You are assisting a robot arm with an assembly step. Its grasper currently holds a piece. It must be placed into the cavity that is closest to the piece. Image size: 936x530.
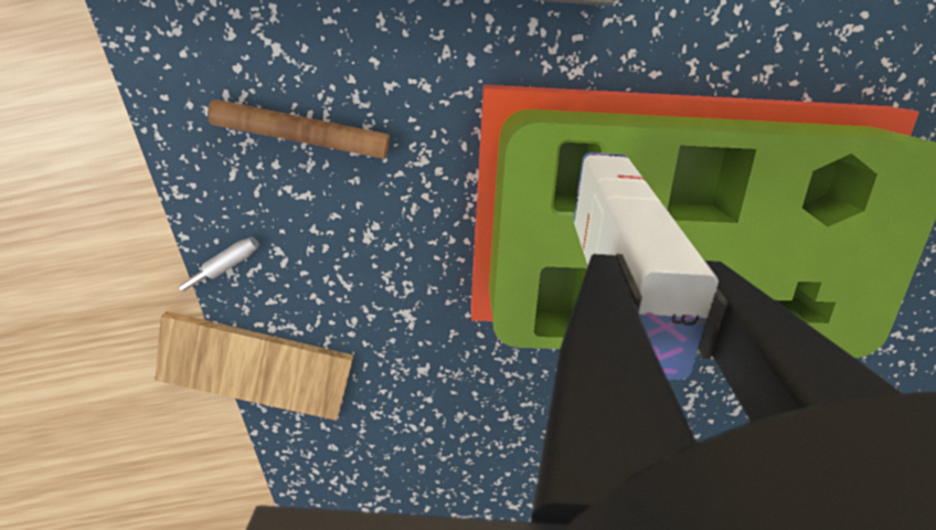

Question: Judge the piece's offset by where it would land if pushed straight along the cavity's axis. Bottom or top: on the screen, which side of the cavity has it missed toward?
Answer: top
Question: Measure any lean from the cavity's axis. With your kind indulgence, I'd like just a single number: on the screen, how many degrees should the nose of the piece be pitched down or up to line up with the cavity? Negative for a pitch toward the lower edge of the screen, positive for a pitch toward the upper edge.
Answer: -4°
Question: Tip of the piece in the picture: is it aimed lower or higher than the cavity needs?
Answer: higher
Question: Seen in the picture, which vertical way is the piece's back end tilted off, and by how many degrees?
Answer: Down, 4°
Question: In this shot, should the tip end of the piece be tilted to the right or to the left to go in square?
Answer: It should be tilted to the left.
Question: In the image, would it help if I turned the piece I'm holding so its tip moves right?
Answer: No
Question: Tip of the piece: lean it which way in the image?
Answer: Left
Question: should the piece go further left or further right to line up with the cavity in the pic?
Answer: further left
